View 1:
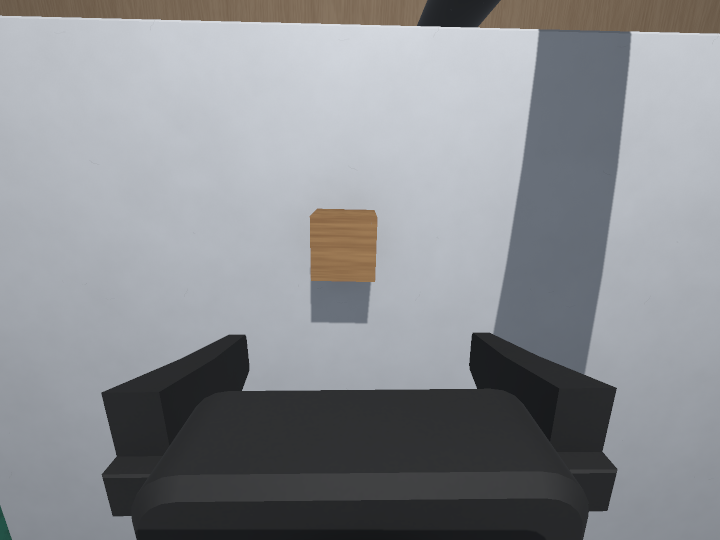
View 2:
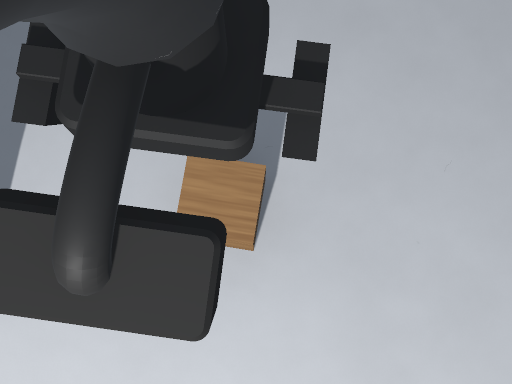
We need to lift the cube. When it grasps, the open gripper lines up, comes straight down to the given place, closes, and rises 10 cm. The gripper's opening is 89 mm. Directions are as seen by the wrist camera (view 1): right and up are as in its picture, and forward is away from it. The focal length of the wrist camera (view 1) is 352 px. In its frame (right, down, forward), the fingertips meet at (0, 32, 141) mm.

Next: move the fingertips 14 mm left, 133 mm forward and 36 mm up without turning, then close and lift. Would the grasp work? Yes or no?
Yes

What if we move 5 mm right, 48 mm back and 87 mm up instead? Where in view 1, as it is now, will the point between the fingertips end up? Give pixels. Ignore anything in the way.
(379, 63)

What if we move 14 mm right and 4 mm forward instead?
(393, 348)
